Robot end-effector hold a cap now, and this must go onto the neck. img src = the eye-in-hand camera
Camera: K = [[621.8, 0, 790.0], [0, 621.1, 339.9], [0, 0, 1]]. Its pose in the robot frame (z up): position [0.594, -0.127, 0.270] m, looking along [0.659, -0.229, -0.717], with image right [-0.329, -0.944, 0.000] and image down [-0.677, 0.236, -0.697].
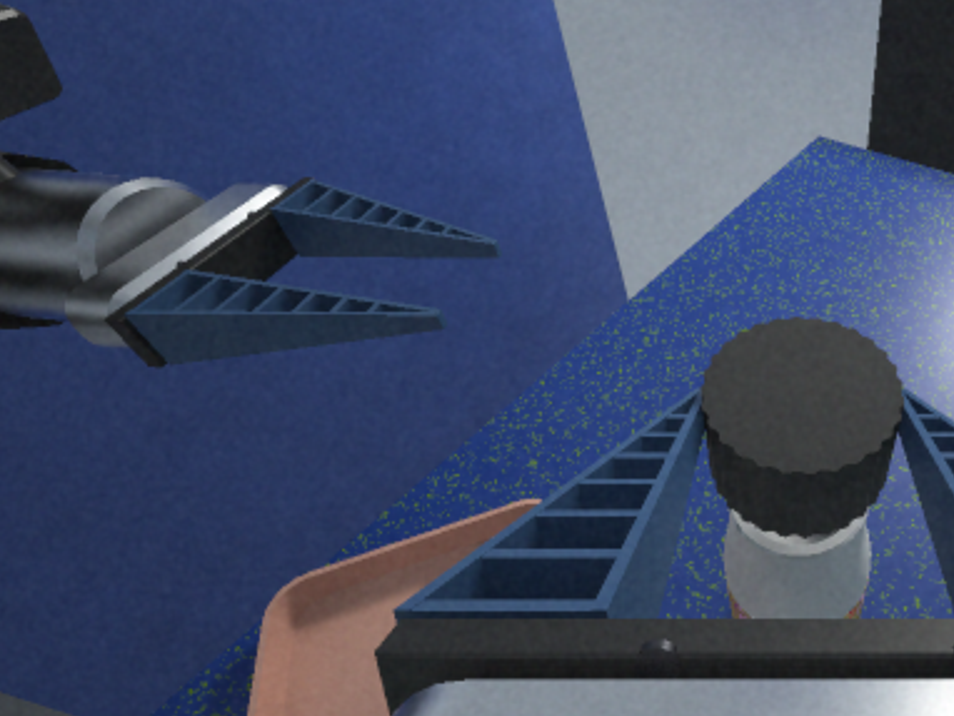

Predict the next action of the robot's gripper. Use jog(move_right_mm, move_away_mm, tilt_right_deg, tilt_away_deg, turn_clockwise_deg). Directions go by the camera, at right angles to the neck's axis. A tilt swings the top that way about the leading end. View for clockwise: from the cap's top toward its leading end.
jog(0.0, 3.4, -1, 0, 0)

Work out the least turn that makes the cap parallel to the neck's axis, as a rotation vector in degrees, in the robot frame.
[-1, 0, 0]

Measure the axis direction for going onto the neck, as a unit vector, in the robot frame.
[0.00, 0.00, -1.00]
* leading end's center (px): (798, 454)
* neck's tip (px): (798, 489)
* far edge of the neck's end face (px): (799, 433)
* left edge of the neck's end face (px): (729, 488)
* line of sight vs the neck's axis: 31°
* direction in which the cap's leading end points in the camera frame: [-0.02, 0.70, 0.72]
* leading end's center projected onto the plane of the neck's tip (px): (798, 499)
